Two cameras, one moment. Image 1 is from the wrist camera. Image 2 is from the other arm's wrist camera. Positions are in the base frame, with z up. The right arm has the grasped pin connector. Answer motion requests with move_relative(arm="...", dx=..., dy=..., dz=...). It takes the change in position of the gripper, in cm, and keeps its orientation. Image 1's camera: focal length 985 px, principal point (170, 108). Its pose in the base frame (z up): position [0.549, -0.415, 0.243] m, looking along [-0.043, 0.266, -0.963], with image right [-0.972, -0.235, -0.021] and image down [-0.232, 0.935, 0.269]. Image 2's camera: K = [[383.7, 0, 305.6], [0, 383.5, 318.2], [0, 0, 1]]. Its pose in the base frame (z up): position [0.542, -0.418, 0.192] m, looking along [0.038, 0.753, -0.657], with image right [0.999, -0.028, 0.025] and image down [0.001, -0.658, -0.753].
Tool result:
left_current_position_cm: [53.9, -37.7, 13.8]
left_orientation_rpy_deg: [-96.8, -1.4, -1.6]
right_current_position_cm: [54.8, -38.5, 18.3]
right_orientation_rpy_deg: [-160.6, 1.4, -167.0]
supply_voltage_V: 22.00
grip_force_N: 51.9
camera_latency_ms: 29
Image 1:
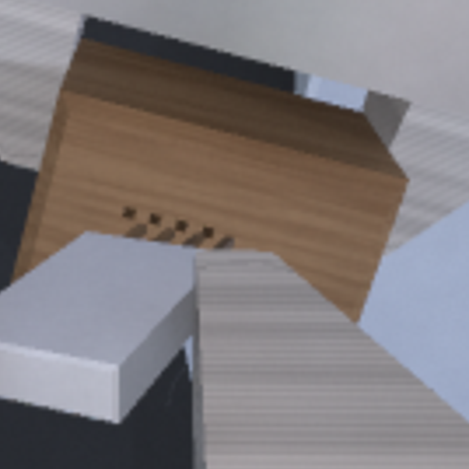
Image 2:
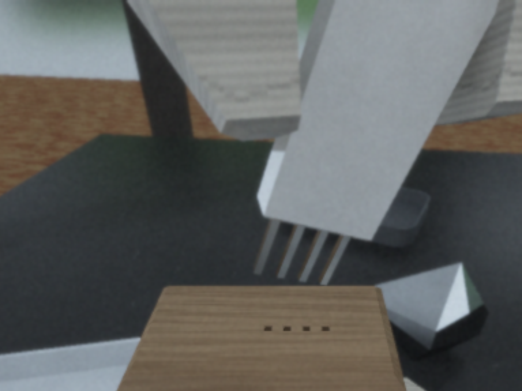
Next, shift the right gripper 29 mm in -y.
move_relative(arm="right", dx=0.0, dy=-2.9, dz=0.0)

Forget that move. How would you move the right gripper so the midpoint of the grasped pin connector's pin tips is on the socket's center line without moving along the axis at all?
move_relative(arm="right", dx=0.1, dy=0.4, dz=0.0)
